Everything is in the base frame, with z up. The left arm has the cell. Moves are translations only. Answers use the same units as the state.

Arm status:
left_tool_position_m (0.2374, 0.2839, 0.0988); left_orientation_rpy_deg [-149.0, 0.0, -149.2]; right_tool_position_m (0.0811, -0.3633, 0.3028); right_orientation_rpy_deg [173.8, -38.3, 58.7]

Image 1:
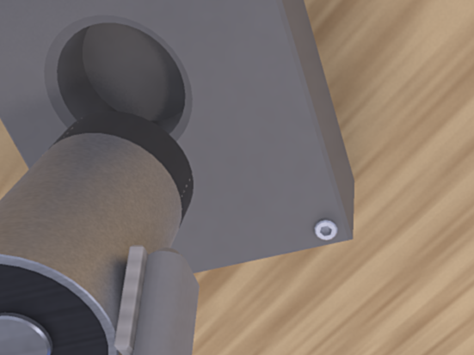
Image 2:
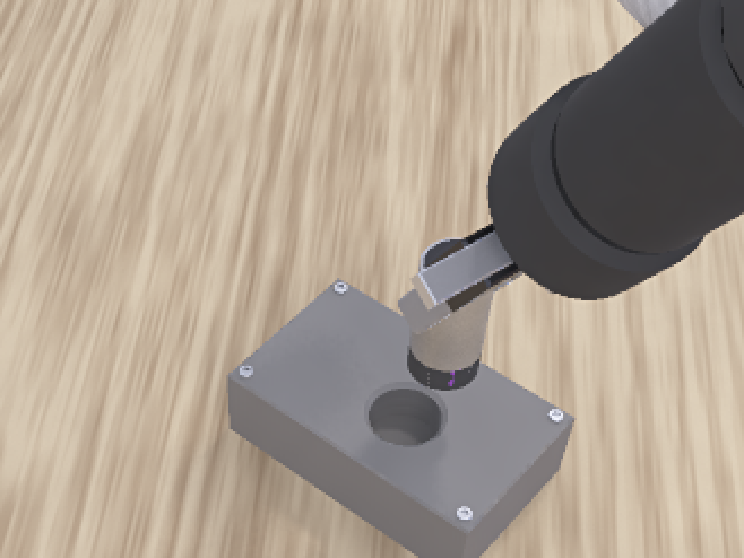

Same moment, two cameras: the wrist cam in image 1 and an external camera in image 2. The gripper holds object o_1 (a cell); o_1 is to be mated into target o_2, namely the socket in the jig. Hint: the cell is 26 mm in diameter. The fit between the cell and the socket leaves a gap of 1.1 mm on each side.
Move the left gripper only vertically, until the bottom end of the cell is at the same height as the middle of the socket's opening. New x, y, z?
(0.2374, 0.2839, 0.0695)
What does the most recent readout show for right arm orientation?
[173.8, -38.3, 58.7]
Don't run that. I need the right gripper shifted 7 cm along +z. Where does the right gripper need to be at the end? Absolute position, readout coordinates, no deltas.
(0.0811, -0.3633, 0.3728)
